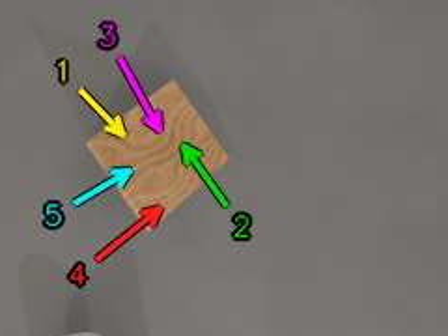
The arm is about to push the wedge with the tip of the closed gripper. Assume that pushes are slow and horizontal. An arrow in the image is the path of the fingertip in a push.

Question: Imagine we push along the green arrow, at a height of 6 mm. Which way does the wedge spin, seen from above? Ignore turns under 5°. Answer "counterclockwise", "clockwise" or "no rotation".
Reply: counterclockwise

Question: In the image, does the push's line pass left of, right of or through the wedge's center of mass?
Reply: Right of it

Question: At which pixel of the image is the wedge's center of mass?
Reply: (148, 159)

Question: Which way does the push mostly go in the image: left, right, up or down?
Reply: up

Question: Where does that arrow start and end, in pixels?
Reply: From (225, 205) to (184, 146)
